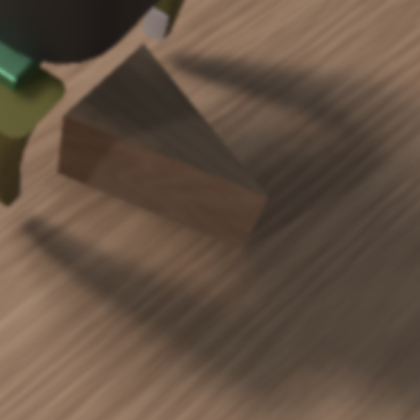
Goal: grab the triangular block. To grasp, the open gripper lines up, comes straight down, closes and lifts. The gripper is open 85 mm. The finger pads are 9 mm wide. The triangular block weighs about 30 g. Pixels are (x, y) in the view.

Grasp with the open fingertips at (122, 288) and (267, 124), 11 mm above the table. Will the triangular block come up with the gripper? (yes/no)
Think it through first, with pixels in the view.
Way in: clear.
The fingers overlap it by 26 mm from their tips.
Width at the pads: 14 mm
Once gripped, the pads press on it about 15° from head-on.
Weight: about 30 g
Center of mass: (148, 146), 24 mm horizontally from the middle of where it's gripped
The pads can hold that.
Answer: yes
